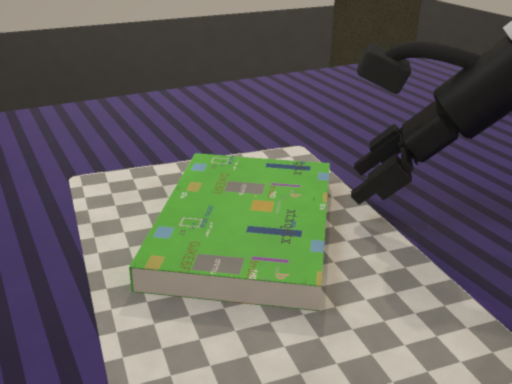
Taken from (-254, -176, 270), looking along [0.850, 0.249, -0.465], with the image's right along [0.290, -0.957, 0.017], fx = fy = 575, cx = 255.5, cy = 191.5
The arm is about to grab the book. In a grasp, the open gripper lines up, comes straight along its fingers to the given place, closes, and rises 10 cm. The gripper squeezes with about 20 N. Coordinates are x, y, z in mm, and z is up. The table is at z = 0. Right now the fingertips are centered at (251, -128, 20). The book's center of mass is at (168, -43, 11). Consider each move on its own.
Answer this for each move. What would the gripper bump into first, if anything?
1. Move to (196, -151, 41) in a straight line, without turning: Nothing
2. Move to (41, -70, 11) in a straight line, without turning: The book
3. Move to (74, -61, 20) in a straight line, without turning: The book
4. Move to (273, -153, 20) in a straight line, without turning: Nothing
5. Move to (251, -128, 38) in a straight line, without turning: Nothing
